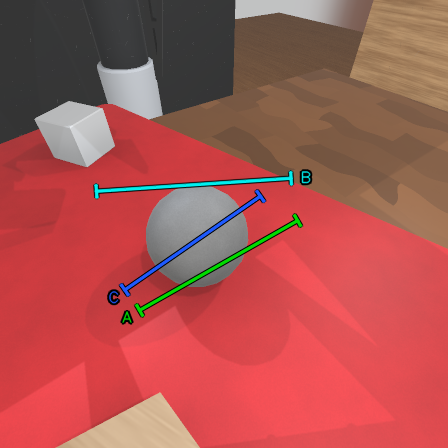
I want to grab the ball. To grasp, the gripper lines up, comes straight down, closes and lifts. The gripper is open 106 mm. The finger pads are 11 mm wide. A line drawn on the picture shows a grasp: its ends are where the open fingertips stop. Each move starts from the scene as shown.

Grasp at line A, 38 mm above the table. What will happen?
It slips out as the fingers close.

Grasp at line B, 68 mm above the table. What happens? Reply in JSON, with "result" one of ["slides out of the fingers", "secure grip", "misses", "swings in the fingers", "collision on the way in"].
{"result": "misses"}
